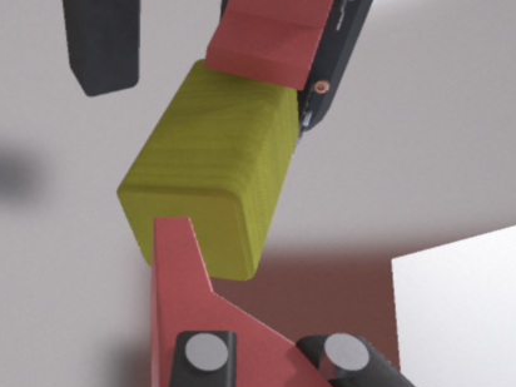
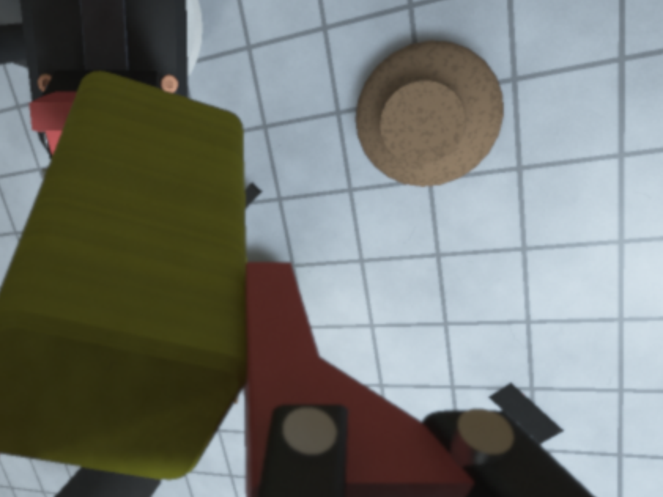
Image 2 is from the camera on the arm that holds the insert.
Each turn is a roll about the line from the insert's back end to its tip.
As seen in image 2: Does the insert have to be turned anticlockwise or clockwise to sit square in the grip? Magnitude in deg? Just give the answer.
Anticlockwise, 19 degrees
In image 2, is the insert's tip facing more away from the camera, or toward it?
Away
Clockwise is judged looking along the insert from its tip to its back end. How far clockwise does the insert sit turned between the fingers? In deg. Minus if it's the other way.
-19
